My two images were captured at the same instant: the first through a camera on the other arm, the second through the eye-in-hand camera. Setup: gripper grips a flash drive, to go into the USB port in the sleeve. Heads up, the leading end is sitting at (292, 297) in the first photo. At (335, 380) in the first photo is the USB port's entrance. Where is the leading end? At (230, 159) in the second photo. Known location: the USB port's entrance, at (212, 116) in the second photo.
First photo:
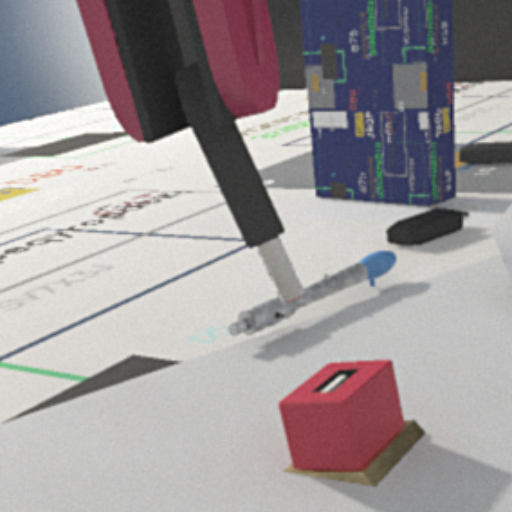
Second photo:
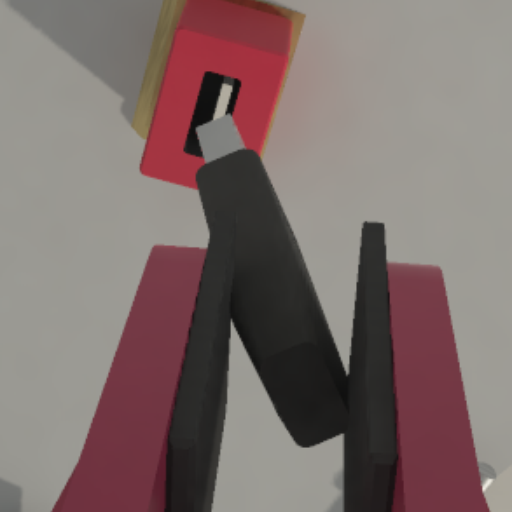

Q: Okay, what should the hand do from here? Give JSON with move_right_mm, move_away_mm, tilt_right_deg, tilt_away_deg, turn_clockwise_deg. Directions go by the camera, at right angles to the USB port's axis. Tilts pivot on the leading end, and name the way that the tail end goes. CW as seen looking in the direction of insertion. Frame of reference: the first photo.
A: {"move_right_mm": 4.7, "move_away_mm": 1.3, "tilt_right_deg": 12, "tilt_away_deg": -7, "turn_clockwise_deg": 36}

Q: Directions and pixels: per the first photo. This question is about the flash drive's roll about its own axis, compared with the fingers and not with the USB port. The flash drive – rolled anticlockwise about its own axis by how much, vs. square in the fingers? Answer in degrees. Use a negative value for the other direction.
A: +24
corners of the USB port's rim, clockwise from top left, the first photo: (310, 392), (338, 369), (360, 368), (333, 391)
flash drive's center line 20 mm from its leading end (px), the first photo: (247, 201)
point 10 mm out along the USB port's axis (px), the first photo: (325, 333)
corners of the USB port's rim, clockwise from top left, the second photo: (204, 69), (242, 80), (218, 162), (182, 152)
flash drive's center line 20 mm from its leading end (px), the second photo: (258, 246)
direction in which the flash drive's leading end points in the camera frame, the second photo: [-0.19, -0.44, 0.88]
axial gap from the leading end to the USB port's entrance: 19 mm
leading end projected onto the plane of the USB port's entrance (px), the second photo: (243, 100)
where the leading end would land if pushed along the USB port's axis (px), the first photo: (313, 387)
